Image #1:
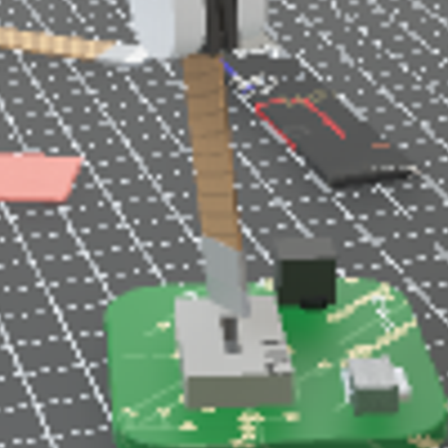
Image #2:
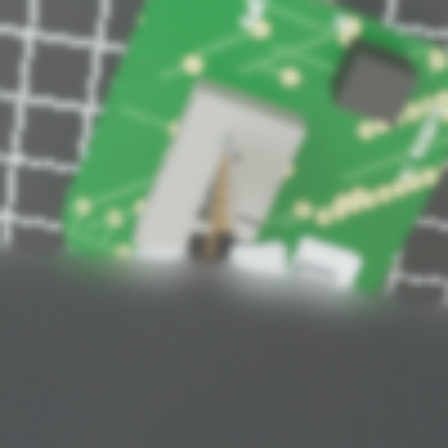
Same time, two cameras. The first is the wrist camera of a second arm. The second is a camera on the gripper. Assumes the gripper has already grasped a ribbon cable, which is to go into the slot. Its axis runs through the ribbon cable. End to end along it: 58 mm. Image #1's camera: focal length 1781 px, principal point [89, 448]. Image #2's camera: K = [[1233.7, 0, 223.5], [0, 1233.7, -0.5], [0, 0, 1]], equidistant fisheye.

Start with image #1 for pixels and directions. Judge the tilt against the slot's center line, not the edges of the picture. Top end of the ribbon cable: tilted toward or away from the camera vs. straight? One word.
away
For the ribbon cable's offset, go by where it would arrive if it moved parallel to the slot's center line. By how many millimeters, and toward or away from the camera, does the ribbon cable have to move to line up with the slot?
4.2 mm toward the camera.
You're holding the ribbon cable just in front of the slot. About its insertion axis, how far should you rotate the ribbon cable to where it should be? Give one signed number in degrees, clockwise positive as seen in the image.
+26°
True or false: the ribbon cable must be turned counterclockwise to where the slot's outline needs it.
False
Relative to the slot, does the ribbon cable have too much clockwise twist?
No.
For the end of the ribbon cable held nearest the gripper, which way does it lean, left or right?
left
